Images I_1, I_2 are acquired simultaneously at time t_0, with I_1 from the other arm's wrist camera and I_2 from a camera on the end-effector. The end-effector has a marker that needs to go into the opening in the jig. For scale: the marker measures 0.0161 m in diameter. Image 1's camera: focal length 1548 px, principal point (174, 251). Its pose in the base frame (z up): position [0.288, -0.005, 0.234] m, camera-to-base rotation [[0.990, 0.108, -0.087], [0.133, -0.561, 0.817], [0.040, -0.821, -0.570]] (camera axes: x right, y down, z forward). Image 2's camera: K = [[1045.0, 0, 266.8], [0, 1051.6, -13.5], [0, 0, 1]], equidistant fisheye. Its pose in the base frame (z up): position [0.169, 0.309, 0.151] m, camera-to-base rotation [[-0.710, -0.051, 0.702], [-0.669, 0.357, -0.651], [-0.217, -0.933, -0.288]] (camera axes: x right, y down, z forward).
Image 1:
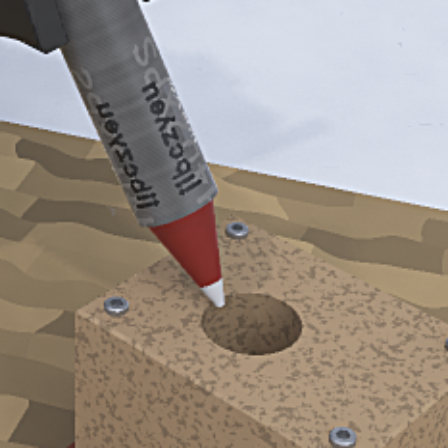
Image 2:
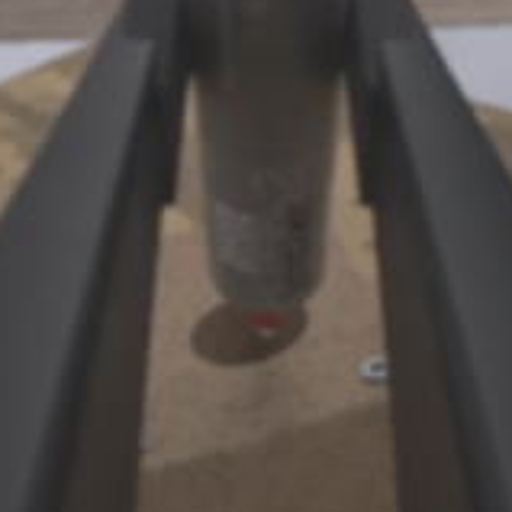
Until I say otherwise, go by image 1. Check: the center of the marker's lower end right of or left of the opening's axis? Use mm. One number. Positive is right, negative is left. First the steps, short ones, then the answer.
Leading end at (220, 305), opening at (251, 323)
Gap along the axis ≈ 2.3 mm
Pushed straight in, it lands at (219, 314)
Its miss has a component of 32.3 px left
Scale that way ≈ 5.31 px/mm
Offset = 32.3 / 5.31 = 6.1 mm
Final answer: -6.1
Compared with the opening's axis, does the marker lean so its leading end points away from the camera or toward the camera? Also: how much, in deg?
Toward, 14 degrees
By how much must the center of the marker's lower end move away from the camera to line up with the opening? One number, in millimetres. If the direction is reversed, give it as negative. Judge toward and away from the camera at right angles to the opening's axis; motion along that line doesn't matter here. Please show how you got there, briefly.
Image 1: leading end at (220, 305), opening at (251, 323)
Image 2: leading end at (267, 332), opening at (248, 327)
Let g be the gap along the axis, d the offset away from image 1's camera, and s the offset to the right in image 1
s ≈ -6.1 mm
In image 1 it looks 2.9 mm out along the axis: 0.8 g + 0.6 d + 0.01 s = 2.9
In image 2 it looks -1.5 mm out along the axis: 0.82 g - 0.36 d + 0.44 s = -1.5
Solving: g = 2.3 mm, d = 1.9 mm
Final answer: -1.9
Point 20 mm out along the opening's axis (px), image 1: (259, 235)
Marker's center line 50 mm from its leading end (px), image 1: (115, 62)
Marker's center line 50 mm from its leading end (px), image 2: (267, 127)
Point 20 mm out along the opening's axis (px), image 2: (218, 220)
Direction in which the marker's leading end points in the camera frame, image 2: [0.00, 0.72, 0.70]
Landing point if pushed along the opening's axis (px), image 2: (270, 344)
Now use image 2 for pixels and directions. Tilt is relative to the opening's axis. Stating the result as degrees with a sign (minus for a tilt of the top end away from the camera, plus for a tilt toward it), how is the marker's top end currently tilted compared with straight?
+29°
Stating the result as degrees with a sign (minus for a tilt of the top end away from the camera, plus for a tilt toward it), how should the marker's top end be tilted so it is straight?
-29°
